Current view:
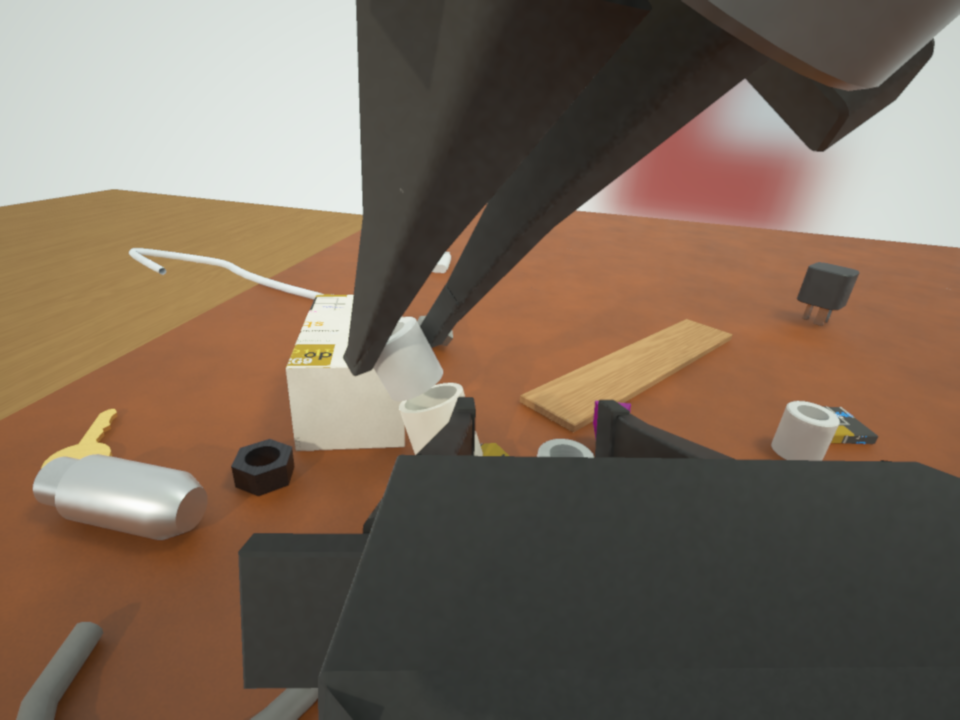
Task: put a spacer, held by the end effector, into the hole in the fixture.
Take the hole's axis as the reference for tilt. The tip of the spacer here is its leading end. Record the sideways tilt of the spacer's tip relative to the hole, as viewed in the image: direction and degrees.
Right, 10°

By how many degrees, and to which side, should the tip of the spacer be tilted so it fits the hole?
10° to the left

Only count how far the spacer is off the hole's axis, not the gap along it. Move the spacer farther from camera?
Yes

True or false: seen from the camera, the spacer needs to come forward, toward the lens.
False

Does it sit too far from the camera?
No.

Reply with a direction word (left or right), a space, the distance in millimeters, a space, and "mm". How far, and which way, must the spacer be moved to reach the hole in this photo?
right 3.2 mm

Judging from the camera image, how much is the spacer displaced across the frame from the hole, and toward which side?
3.2 mm toward the left

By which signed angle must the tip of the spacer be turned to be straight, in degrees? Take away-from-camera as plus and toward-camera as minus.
-5°

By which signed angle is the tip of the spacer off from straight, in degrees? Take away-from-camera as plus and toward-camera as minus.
+5°

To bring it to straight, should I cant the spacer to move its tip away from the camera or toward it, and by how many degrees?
Tip toward the camera, 5°
